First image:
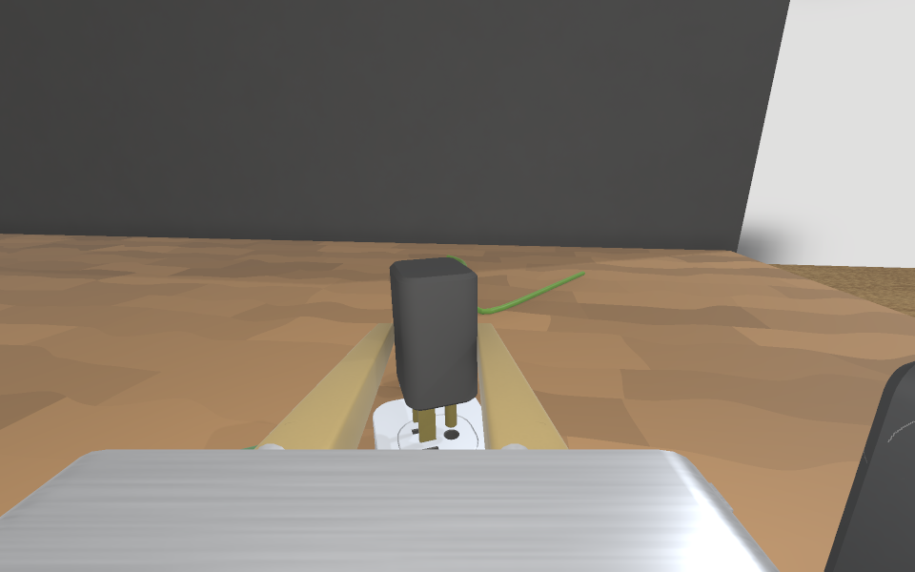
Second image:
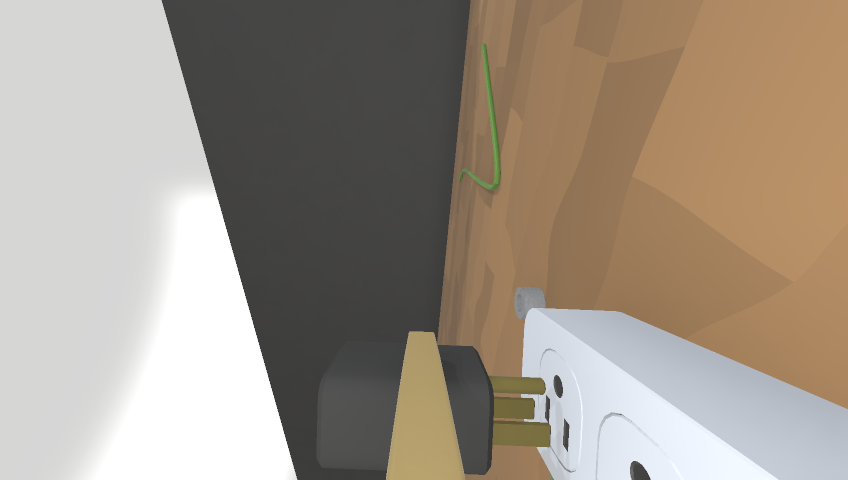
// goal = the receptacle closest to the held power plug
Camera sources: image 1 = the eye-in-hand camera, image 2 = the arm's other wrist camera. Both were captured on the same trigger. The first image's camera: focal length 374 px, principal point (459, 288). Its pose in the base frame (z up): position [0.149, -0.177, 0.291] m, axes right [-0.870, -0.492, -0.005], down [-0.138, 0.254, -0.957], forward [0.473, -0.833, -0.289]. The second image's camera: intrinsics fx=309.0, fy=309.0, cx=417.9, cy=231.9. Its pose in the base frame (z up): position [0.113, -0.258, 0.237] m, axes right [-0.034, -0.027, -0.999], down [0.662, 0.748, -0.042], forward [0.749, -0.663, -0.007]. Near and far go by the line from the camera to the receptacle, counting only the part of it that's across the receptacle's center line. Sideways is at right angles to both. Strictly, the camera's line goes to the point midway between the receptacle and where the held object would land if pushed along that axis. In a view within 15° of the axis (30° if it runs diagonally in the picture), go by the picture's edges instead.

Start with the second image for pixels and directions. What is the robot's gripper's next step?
It's lined up and straight, so slide it straight in.
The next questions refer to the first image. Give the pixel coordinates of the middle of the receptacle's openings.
(437, 437)
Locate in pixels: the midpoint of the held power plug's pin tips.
(436, 427)
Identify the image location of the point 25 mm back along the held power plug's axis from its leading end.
(434, 371)
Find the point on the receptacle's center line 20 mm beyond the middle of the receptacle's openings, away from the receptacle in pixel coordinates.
(436, 393)
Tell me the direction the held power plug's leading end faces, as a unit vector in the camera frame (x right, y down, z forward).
[0.02, 0.96, 0.28]
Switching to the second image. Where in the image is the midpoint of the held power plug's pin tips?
(542, 404)
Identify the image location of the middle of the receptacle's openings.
(557, 404)
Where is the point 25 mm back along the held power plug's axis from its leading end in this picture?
(462, 401)
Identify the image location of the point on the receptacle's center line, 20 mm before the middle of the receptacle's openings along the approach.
(493, 402)
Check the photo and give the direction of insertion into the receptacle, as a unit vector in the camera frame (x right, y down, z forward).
[1.00, 0.04, 0.01]
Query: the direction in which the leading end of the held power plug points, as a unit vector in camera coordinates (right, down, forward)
[1.00, 0.04, -0.01]
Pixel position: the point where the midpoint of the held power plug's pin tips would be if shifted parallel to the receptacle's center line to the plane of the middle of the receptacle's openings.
(557, 405)
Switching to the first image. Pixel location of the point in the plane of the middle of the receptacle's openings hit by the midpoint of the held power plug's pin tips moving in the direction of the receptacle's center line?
(437, 437)
